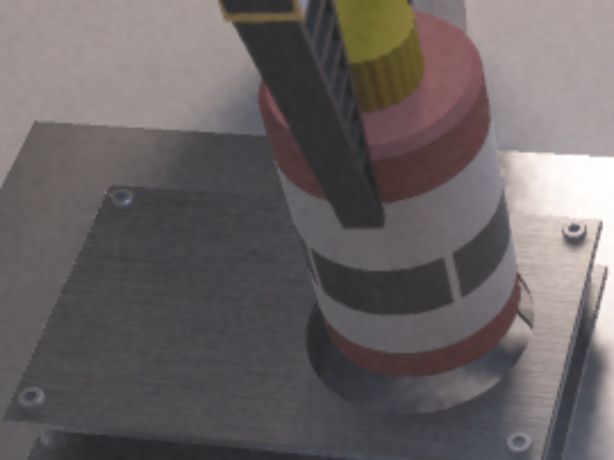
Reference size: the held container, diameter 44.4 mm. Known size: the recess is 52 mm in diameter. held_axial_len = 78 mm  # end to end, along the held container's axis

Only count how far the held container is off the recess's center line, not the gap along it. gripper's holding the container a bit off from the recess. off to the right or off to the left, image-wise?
to the right
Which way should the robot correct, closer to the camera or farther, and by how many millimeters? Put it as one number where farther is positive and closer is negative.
-2.8 mm
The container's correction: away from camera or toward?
Toward the camera.
